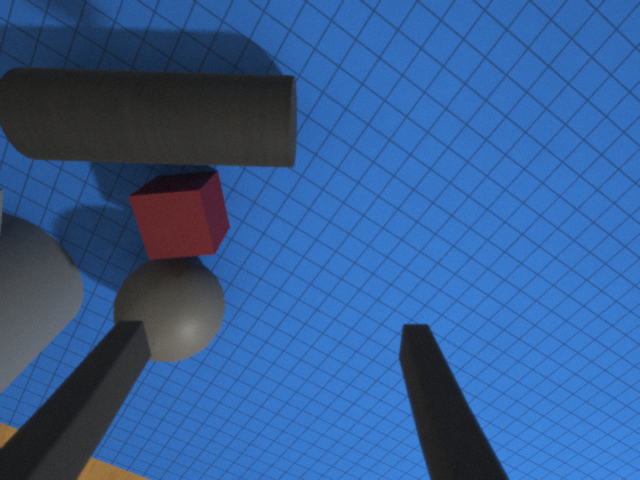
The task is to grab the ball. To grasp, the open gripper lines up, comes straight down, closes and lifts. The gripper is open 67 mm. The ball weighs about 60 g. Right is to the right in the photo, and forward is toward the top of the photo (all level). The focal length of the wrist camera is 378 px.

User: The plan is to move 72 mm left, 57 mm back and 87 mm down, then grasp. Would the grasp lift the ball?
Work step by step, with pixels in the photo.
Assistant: Open fingertips: [103, 313] and [227, 314]
Their height above the table: 35 mm
Way in: clear.
The fingers overlap it by 22 mm from their tips.
Width at the pads: 54 mm
Once gripped, the pads press on it about 10° from head-on.
Weight: about 60 g
Center of mass: [172, 307], 1 mm horizontally from the middle of where it's gripped
The pads can hold that.
Answer: Yes.
